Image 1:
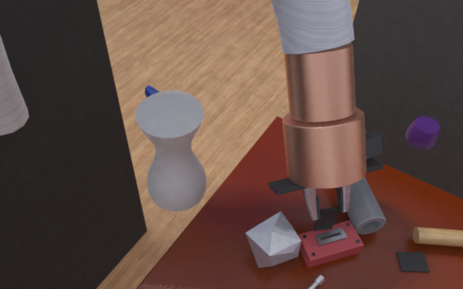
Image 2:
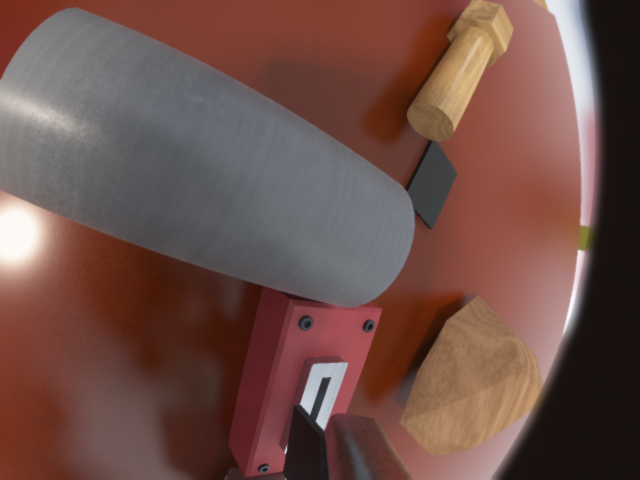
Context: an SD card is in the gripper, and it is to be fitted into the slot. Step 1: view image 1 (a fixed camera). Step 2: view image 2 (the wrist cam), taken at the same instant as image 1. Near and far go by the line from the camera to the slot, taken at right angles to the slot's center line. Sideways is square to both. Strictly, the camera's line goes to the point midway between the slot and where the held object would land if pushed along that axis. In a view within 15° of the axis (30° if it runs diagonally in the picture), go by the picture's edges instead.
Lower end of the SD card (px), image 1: [322, 229]
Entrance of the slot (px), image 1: [331, 236]
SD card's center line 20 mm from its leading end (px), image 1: [327, 216]
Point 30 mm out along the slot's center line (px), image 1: [336, 222]
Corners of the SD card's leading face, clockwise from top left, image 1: [313, 230], [331, 227], [331, 229], [313, 231]
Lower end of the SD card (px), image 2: [291, 440]
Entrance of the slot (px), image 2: [315, 411]
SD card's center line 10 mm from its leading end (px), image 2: [303, 458]
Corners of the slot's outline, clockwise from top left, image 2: [322, 377], [331, 377], [309, 440], [300, 441]
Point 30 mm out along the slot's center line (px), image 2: [381, 477]
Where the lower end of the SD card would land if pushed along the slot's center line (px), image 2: [285, 432]
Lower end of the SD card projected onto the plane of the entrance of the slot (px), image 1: [321, 231]
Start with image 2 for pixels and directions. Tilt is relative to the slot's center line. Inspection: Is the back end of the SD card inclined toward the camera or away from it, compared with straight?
The back end is inclined 18° toward the camera.
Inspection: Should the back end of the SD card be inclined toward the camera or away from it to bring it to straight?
The back end should be inclined 18° away from the camera.
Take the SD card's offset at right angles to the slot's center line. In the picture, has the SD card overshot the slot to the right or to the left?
It has overshot to the left.
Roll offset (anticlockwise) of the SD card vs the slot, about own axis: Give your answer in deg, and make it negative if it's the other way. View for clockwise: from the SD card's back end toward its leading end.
0
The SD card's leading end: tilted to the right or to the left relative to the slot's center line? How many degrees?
1 deg right
